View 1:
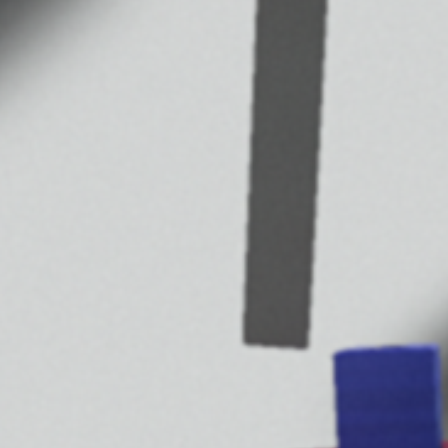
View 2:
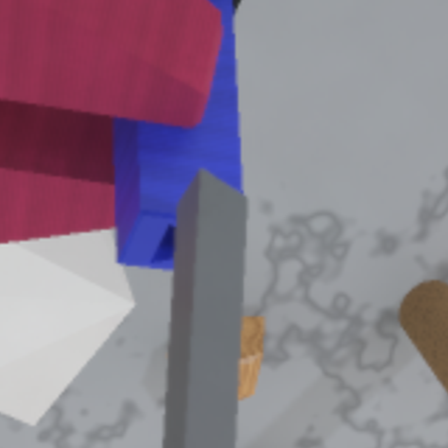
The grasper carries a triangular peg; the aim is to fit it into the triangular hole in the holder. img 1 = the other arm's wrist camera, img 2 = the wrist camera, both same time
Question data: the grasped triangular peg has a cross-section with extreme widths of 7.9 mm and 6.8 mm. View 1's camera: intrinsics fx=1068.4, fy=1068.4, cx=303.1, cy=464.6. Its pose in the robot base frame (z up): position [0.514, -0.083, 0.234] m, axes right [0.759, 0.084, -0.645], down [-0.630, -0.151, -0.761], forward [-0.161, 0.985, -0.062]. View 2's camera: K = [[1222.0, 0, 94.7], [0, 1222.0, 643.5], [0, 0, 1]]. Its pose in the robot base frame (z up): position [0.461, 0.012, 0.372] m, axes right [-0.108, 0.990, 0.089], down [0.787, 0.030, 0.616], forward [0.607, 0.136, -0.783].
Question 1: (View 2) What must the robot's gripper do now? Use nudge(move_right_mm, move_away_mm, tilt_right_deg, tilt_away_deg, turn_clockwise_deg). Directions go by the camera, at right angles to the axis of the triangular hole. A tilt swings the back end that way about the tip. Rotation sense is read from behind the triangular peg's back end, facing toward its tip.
nudge(-3.6, 12.0, 5, -5, -1)

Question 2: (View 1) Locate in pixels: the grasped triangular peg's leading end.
(279, 346)

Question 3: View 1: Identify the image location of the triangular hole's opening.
(387, 346)

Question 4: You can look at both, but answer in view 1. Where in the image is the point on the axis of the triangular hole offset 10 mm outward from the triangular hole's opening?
(384, 258)

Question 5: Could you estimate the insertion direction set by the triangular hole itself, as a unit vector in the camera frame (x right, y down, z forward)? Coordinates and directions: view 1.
[0.05, 0.99, 0.14]

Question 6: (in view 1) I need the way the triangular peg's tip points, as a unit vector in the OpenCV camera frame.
[-0.05, 0.98, 0.21]

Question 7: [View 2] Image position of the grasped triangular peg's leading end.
(208, 186)

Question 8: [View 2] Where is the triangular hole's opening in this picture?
(178, 246)

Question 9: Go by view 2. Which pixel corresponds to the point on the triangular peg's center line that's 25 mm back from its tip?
(196, 408)

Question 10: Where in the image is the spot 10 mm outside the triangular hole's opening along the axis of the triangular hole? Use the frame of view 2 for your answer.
(181, 322)

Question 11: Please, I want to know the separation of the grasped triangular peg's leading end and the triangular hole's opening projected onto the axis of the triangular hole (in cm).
0.06 cm

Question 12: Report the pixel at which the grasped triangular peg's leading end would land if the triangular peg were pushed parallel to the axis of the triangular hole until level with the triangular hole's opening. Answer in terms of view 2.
(208, 181)

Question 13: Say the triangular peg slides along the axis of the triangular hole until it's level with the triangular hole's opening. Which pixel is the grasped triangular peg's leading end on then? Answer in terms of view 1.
(279, 352)

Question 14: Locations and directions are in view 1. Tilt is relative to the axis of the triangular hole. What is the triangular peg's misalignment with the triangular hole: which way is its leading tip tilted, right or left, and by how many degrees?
Left, 6 degrees

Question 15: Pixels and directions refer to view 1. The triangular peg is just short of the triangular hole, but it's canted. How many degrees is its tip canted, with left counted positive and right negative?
+6°

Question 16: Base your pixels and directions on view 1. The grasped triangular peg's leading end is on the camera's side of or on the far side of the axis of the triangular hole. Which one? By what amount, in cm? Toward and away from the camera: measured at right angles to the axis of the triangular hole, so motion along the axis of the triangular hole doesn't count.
far side, 0.14 cm

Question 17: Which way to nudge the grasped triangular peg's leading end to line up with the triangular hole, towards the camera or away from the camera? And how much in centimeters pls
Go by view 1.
towards, 0.14 cm
